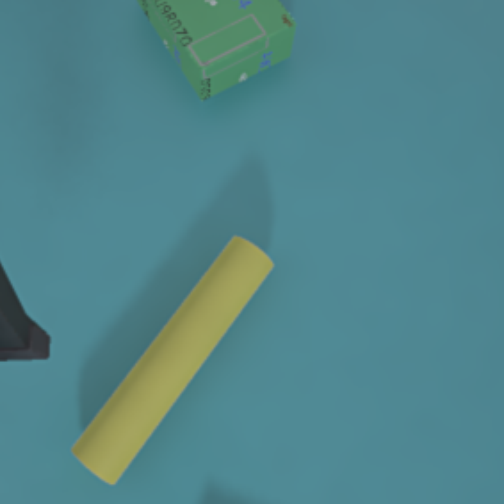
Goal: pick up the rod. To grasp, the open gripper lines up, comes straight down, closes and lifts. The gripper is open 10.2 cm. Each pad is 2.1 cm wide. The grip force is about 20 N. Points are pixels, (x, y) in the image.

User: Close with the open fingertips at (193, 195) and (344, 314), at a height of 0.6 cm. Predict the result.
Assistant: It's held firmly, and lifts cleanly.
